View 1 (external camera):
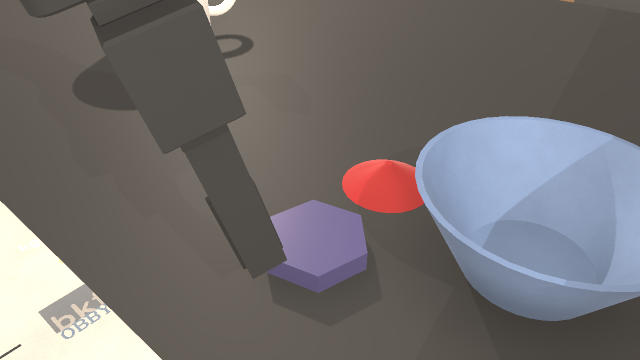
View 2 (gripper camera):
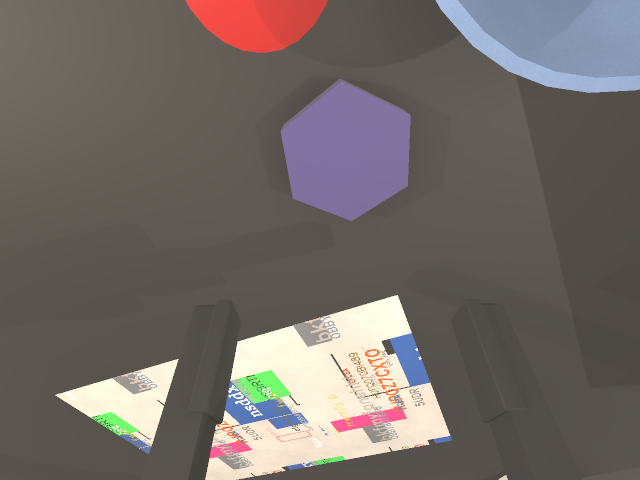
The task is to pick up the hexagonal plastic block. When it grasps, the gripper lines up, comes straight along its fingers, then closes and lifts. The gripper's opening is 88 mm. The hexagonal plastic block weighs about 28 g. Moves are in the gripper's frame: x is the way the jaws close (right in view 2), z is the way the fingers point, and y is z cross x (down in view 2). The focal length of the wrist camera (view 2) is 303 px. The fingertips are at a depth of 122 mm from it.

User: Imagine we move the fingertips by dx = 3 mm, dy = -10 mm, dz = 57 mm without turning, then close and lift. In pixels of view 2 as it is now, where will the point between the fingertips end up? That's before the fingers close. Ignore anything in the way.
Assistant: (346, 199)

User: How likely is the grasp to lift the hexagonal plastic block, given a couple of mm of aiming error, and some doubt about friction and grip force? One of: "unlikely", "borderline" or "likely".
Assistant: borderline

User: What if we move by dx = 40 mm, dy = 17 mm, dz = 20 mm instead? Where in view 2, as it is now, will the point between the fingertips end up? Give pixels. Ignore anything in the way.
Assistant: (424, 291)

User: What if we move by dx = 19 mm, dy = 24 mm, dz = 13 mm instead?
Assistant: (380, 311)

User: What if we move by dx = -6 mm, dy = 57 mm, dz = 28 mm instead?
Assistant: (328, 315)

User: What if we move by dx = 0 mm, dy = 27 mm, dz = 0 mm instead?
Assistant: (343, 339)

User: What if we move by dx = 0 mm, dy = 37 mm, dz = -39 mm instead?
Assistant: (347, 442)

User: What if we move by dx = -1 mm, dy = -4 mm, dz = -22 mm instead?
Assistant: (349, 364)
